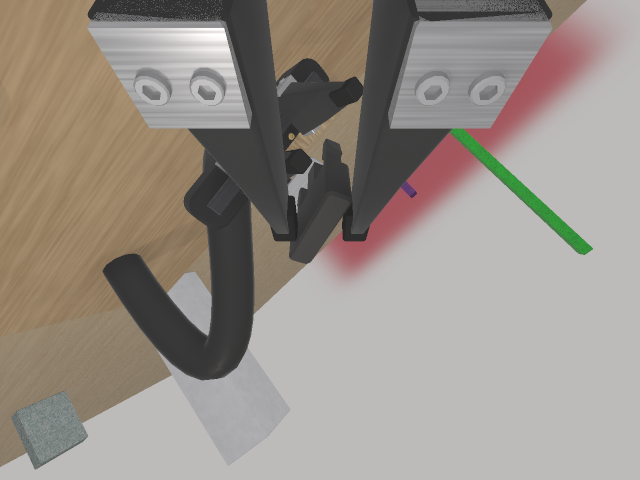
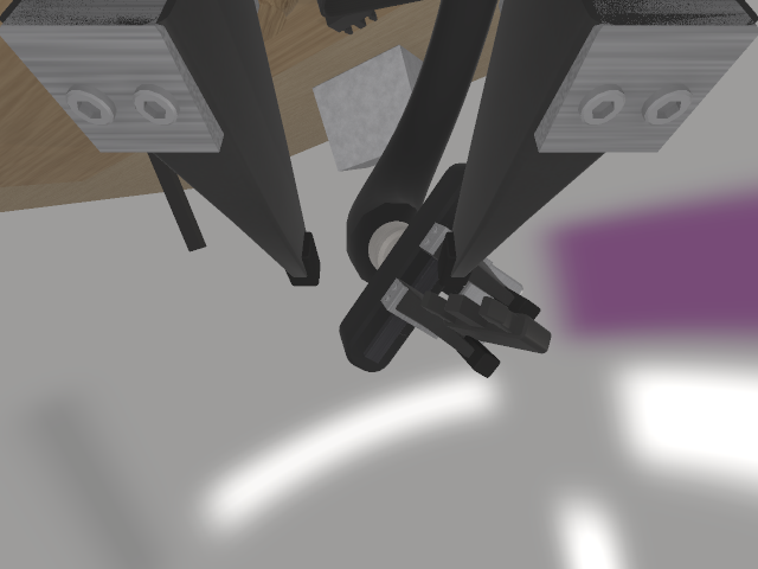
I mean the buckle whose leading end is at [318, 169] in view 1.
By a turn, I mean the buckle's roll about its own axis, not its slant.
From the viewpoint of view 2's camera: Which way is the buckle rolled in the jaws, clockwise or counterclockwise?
counterclockwise
